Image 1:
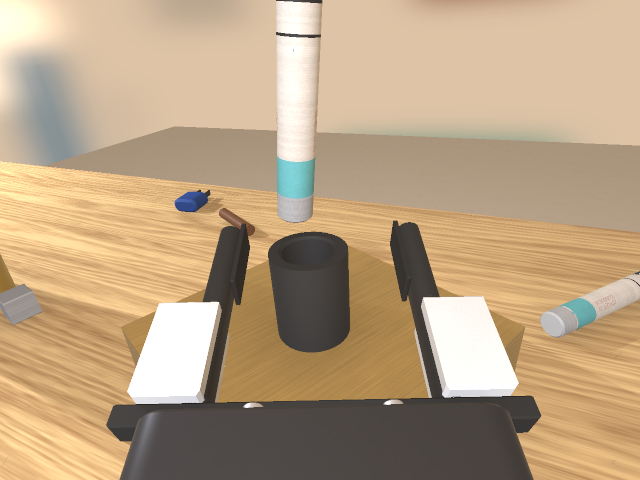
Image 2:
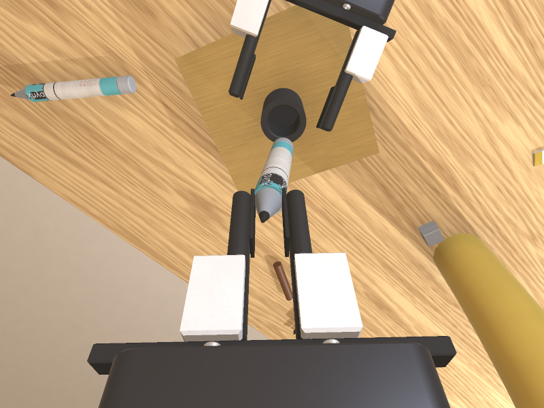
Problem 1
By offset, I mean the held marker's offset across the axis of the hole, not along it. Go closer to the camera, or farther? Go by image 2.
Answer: Closer.
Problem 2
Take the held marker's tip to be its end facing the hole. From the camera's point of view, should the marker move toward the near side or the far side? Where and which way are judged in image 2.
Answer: Toward the near side.
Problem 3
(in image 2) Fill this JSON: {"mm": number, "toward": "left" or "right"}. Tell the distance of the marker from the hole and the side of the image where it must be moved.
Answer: {"mm": 1, "toward": "right"}
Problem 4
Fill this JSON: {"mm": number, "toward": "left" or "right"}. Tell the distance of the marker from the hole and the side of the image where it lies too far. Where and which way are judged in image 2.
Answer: {"mm": 1, "toward": "left"}
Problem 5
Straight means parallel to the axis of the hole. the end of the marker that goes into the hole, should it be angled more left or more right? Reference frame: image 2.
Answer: left
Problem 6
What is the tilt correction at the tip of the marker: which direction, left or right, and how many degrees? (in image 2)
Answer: Left, 4.3°
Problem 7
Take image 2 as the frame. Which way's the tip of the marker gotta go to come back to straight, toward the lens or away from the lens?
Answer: Toward
